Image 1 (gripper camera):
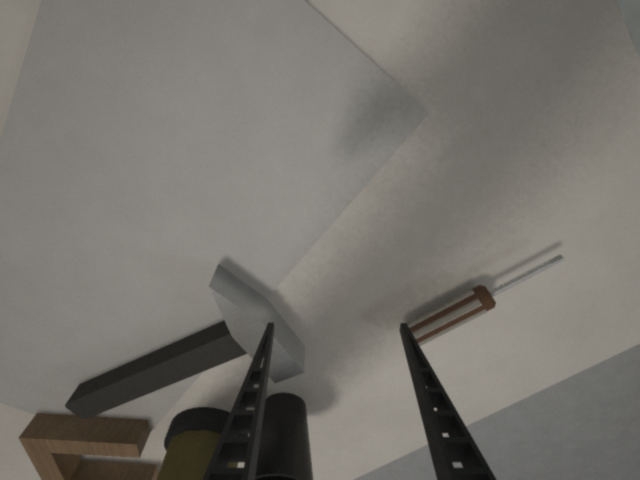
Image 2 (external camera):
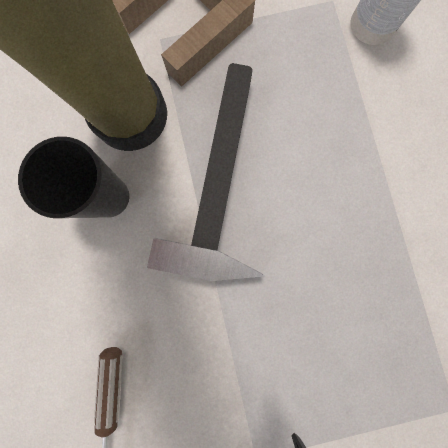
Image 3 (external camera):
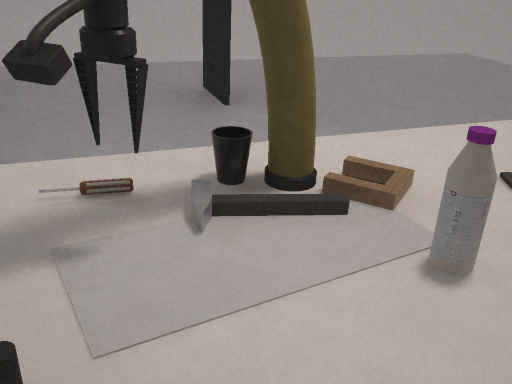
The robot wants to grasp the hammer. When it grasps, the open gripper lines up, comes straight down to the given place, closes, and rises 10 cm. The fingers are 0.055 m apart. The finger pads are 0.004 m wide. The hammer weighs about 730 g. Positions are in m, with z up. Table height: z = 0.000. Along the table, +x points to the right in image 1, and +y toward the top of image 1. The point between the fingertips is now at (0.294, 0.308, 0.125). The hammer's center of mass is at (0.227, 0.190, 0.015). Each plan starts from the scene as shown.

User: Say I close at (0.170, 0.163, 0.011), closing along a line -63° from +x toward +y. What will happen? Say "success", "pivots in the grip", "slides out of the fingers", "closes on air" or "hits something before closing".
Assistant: pivots in the grip

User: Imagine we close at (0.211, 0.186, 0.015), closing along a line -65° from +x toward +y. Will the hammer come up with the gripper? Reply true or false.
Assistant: true

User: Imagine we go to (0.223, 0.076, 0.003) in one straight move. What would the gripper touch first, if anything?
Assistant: The cup

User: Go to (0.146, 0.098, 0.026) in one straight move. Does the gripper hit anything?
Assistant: No.

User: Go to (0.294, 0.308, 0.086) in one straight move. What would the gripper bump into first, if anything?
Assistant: Nothing
